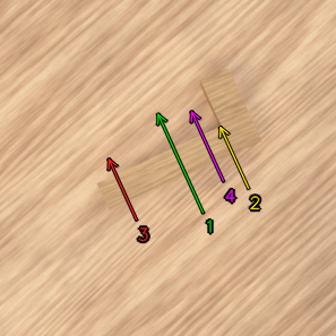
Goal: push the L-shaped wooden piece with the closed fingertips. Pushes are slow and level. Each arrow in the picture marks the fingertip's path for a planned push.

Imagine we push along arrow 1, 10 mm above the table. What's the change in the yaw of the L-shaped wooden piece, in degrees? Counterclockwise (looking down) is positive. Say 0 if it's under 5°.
-41
